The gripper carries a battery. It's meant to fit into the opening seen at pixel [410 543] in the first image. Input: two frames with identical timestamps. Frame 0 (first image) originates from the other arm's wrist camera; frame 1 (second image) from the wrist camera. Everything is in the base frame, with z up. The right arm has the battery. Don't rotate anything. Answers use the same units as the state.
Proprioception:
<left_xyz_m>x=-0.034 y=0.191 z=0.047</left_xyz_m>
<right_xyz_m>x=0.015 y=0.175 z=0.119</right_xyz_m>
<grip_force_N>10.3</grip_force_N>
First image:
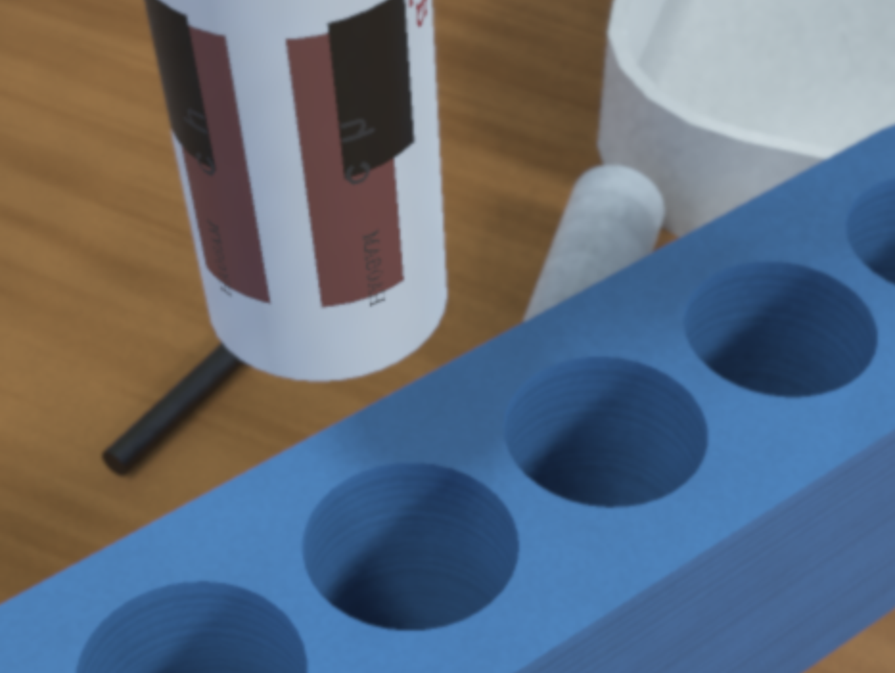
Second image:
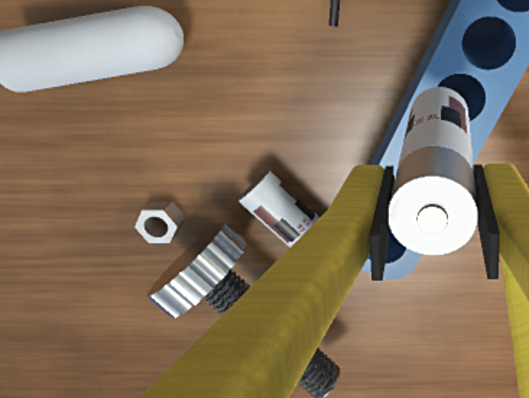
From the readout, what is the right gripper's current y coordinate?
0.175 m
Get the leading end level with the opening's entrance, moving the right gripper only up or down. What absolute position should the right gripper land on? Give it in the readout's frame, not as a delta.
x=0.015 y=0.175 z=0.093
